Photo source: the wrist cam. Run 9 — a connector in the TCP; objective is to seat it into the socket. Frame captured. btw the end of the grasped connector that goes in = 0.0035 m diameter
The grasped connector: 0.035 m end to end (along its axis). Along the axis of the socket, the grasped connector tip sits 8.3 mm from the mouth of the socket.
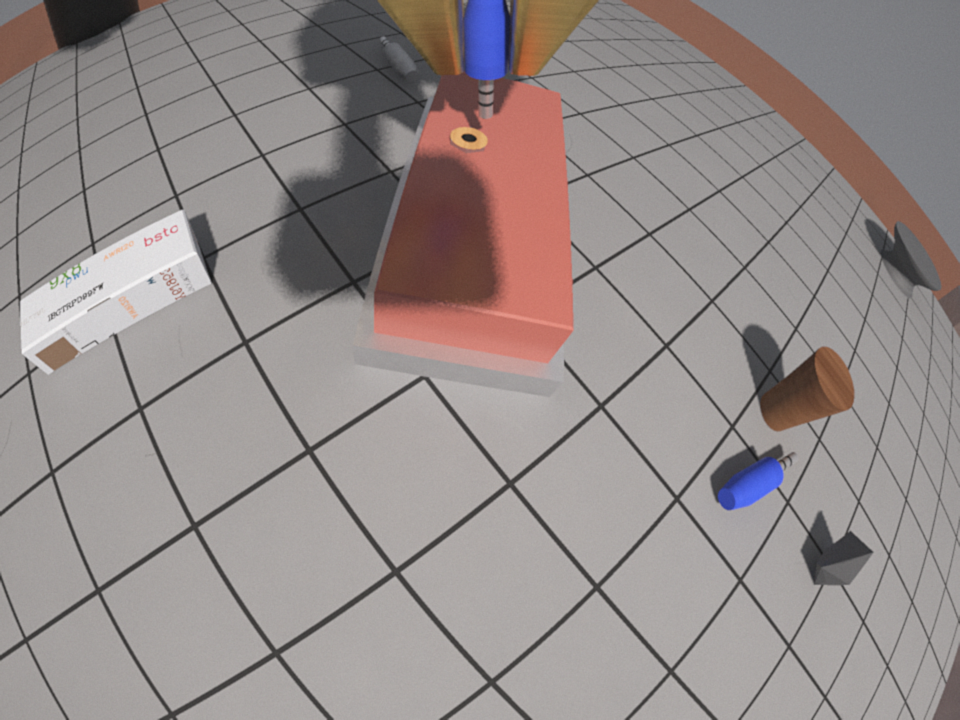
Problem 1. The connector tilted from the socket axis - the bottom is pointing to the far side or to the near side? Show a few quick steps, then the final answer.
If it were straight, the connector would be seen about 58° from end-on
It's seen about 54° from end-on
Its rear end leans 58 - 54 = 4° to the near side, so its bottom points to the far side
So: Far side

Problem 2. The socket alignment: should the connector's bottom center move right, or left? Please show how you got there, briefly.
Bottom at [485, 116], socket at [469, 138]
Gap along the axis ≈ 8.3 mm
Pushed straight in, it lands at [478, 141]
Its miss has a component of 10.5 px right
Scale that way ≈ 3.86 px/mm
Offset = 10.5 / 3.86 = 2.7 mm
So: Left

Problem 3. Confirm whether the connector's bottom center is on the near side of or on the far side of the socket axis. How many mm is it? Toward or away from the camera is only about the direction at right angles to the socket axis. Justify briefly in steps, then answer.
Bottom at [485, 116], socket at [469, 138]
Gap along the axis ≈ 8.3 mm
Pushed straight in, it lands at [478, 141]
Its miss has a component of 1.5 px to the near side
Scale that way ≈ 2.14 px/mm
Offset = 1.5 / 2.14 = 0.7 mm
So: 0.7 mm to the near side

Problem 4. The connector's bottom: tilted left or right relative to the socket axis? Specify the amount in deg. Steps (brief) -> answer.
Bottom at [485, 116]
30 mm back along its center line: [486, 7]
If it were straight, that would be at [516, 8]
The difference has a component of 28.4 px left
At about 4.86 px/mm, that's 28.4 / 4.86 = 5.8 mm
Its rear end leans asin(5.8 / 30) = 11° that way, so its bottom points right
So: 11° right
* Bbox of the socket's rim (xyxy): [461, 133, 476, 142]
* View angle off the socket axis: 55°
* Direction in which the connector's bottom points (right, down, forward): [0.00, 0.39, 0.92]
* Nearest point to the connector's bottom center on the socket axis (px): [475, 112]
